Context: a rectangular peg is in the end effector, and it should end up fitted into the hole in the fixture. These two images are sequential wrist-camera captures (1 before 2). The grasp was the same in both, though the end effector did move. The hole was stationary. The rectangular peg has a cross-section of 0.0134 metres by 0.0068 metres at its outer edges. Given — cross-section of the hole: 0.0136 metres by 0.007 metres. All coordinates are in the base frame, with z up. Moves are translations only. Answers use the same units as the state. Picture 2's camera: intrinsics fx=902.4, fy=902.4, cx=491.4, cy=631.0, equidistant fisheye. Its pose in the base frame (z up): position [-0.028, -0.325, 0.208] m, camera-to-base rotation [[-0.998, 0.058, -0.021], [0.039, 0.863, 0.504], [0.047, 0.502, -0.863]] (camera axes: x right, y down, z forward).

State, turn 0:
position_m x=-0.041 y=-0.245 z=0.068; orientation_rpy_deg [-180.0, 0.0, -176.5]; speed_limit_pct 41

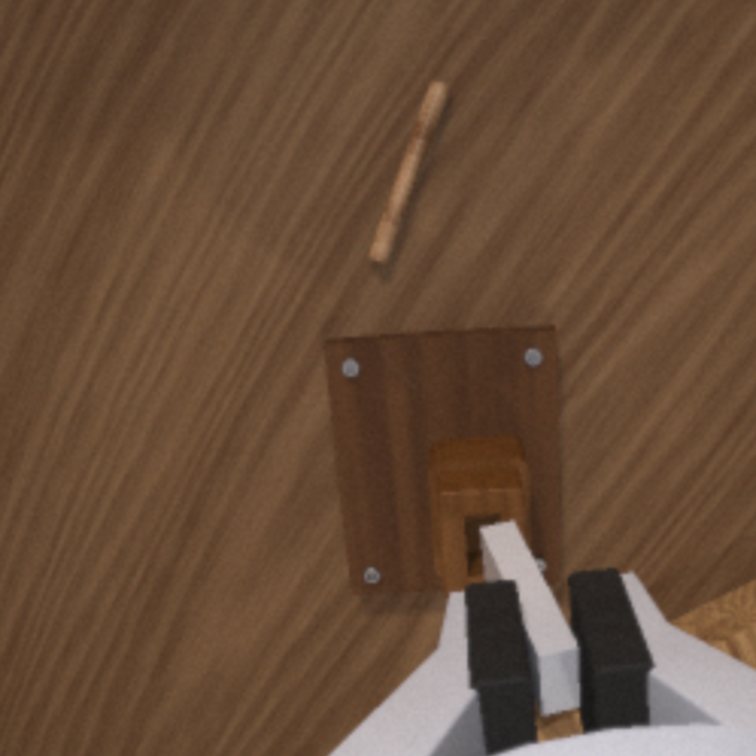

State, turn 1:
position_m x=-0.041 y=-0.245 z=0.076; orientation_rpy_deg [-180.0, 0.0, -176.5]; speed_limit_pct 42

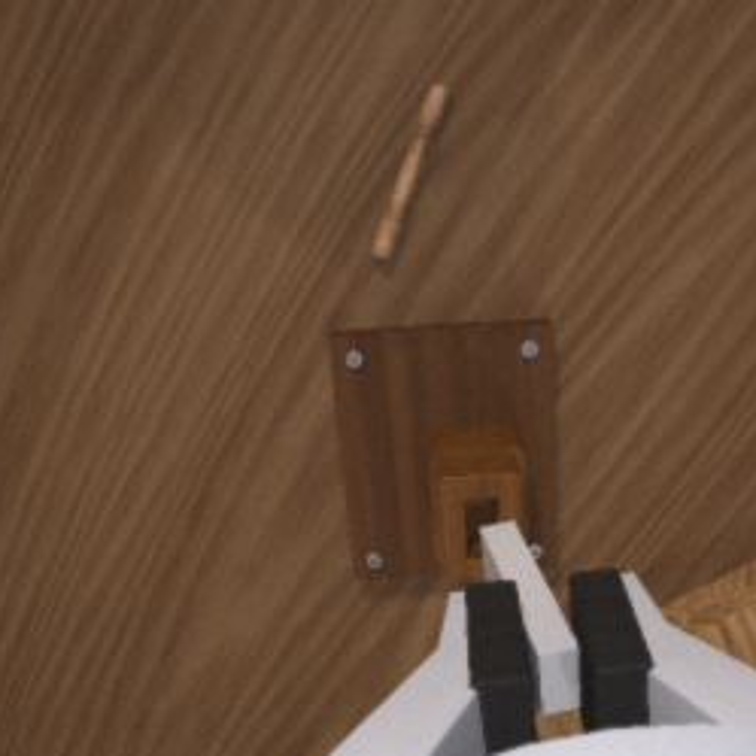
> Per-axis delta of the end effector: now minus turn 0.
x=0.000 y=0.000 z=0.008
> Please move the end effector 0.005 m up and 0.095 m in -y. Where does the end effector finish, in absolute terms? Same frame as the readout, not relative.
x=-0.041 y=-0.340 z=0.081
